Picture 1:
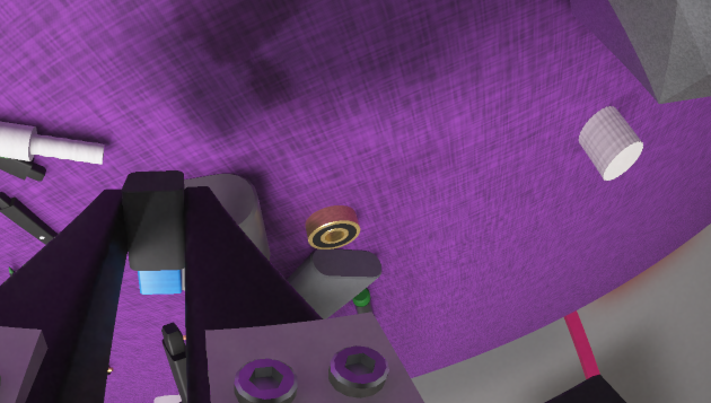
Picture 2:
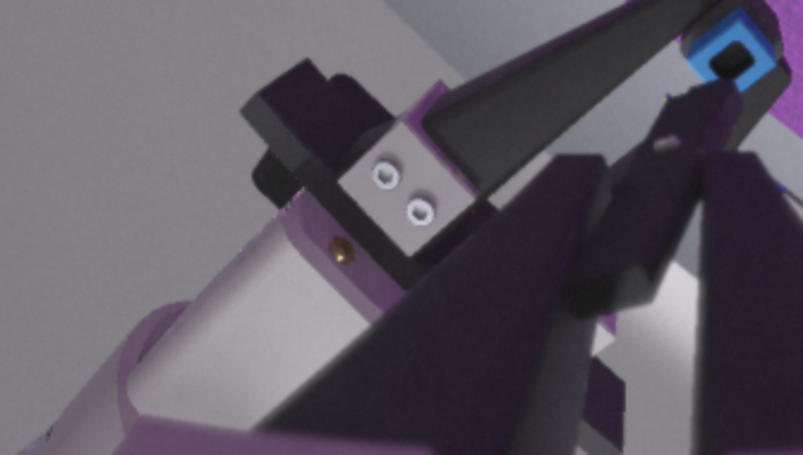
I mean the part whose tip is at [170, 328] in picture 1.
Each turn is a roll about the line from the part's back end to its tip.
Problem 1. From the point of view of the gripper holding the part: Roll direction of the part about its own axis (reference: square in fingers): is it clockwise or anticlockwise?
Anticlockwise
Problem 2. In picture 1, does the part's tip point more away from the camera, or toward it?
Toward
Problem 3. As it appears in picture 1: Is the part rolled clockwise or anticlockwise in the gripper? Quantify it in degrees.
Clockwise, 17.8 degrees
